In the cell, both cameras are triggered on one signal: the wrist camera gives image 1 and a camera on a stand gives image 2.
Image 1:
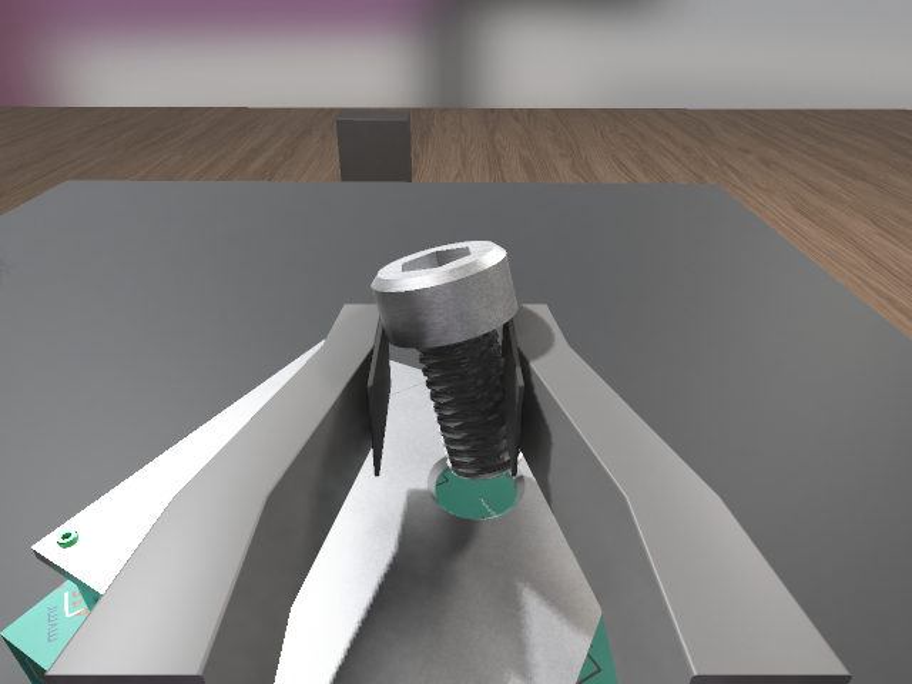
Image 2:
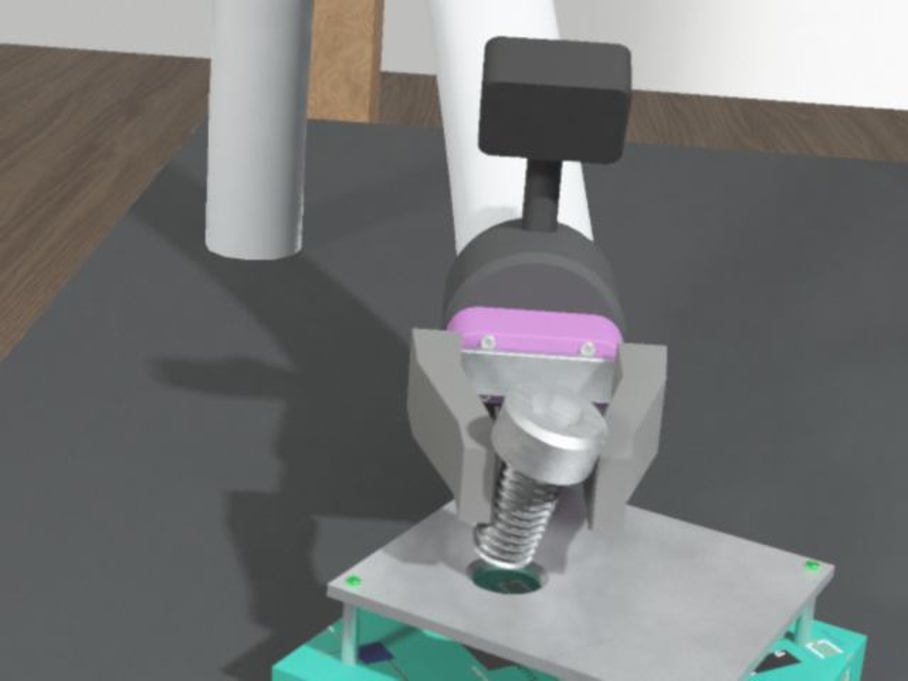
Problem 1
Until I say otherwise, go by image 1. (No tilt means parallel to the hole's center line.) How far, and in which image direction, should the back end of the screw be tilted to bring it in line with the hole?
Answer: 15° to the right
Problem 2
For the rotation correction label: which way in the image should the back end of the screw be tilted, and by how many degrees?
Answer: Right, 15°
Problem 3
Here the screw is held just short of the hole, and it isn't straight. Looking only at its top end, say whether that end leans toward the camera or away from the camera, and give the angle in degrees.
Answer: Away from the camera, 10°
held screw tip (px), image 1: (486, 459)
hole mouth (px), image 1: (476, 482)
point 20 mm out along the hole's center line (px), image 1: (478, 421)
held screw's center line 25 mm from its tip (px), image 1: (464, 370)
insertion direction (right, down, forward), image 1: [0.00, 0.85, 0.53]
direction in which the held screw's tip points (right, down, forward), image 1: [0.24, 0.91, 0.34]
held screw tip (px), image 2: (501, 548)
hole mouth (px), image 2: (507, 574)
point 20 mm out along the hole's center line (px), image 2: (512, 514)
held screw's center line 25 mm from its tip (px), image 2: (527, 484)
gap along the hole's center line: 8 mm
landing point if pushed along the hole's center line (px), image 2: (498, 573)
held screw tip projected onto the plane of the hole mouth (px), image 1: (485, 483)
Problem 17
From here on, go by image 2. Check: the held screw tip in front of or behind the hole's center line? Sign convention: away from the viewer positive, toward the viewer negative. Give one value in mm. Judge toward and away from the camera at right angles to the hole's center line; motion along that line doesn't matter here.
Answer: 0
